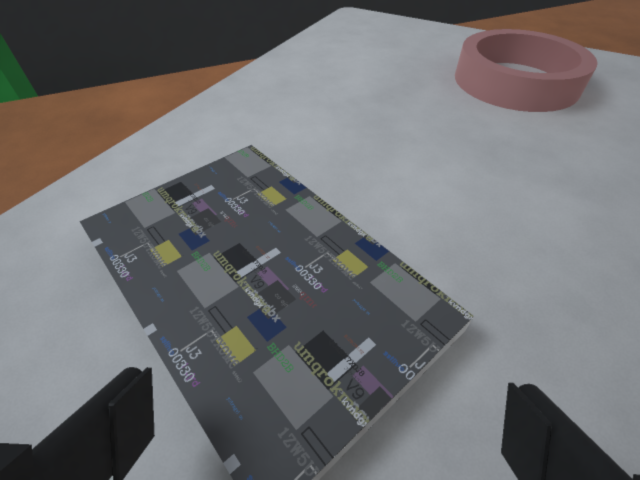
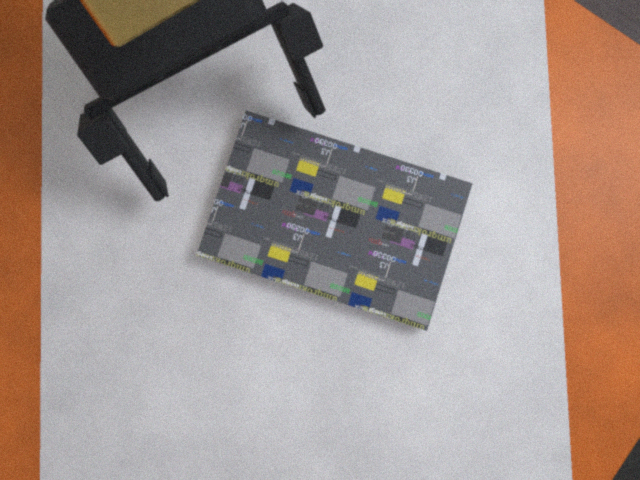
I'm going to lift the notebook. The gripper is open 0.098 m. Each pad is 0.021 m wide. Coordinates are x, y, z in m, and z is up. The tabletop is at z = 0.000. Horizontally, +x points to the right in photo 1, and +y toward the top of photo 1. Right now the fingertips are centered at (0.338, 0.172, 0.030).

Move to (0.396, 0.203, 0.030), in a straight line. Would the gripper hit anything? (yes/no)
no

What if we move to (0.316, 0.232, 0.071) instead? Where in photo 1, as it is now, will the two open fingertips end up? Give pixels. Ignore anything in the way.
(95, 155) and (414, 163)

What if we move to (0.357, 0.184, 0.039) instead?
(222, 348) and (569, 362)

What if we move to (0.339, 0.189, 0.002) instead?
(194, 379) and (460, 391)

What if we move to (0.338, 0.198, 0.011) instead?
(192, 345) and (460, 356)

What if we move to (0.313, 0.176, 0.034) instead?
(64, 381) and (412, 396)
